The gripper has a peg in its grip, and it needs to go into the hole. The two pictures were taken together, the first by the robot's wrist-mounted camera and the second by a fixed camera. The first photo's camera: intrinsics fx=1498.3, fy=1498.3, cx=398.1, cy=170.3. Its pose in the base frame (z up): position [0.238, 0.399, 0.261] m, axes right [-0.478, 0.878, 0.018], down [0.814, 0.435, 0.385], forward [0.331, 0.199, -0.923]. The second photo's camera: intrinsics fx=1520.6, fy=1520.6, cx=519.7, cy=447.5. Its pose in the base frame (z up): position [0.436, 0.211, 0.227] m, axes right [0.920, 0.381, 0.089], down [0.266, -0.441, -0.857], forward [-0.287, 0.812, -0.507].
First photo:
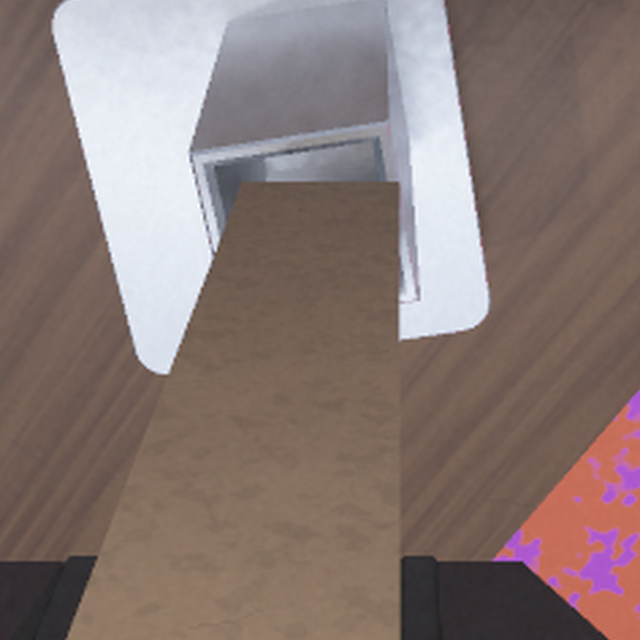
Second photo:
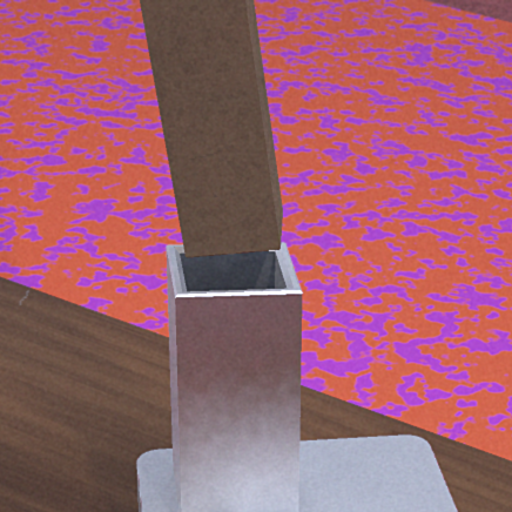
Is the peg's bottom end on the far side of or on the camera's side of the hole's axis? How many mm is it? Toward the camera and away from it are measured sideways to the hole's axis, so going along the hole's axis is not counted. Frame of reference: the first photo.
0 mm
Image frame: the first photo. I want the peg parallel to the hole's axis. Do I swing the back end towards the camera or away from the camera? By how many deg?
away, 8°
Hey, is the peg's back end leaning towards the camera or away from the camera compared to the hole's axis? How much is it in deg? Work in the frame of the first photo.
towards, 8°
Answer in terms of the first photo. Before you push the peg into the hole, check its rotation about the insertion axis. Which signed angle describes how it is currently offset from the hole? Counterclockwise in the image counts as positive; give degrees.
-9°
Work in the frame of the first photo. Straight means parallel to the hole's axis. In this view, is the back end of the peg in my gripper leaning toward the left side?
Yes
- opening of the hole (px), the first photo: [306, 229]
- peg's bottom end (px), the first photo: [322, 254]
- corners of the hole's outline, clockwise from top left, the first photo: [212, 169], [372, 144], [397, 287], [244, 310]
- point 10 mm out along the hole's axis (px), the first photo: [303, 270]
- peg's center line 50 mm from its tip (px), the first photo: [288, 466]
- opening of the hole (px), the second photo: [232, 267]
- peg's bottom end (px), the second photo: [235, 235]
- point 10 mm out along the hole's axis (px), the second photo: [232, 214]
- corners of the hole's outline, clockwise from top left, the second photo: [179, 248], [275, 246], [288, 286], [187, 289]
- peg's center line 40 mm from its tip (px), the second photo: [200, 10]
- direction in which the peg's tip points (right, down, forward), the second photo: [0.05, 0.84, 0.54]
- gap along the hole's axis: 5 mm
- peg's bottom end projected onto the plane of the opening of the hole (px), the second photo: [236, 263]
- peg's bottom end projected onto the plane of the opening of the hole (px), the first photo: [323, 233]
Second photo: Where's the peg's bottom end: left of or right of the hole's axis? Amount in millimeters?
right, 1 mm
